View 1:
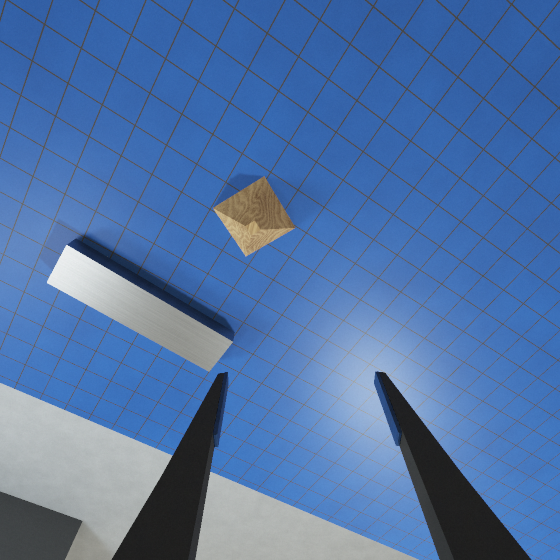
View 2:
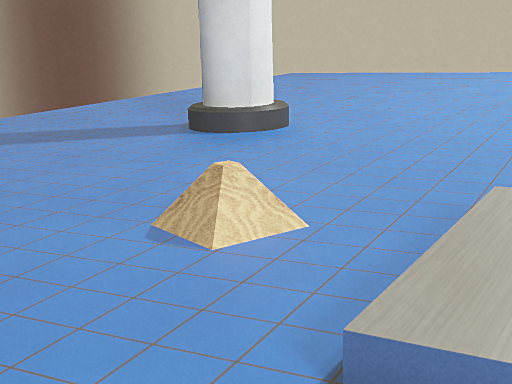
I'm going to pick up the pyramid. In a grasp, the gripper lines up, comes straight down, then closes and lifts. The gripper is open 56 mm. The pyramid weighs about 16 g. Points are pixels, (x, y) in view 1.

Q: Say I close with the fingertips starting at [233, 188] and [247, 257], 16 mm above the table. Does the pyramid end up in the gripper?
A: No
